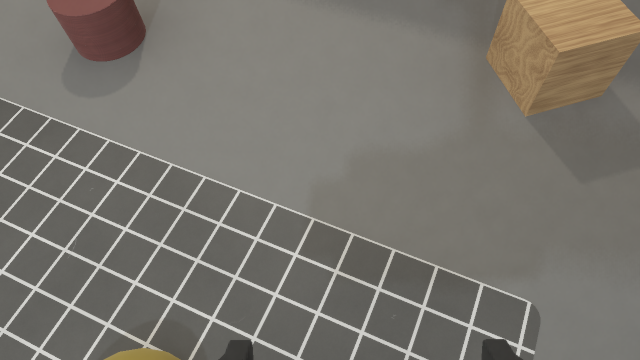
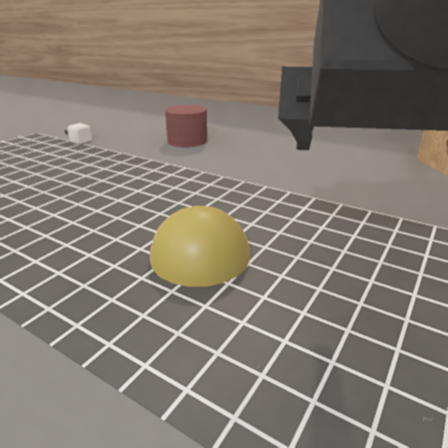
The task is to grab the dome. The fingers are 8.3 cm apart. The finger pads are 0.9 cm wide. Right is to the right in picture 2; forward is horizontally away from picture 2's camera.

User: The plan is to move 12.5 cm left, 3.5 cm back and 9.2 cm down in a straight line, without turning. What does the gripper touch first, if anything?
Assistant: The dome
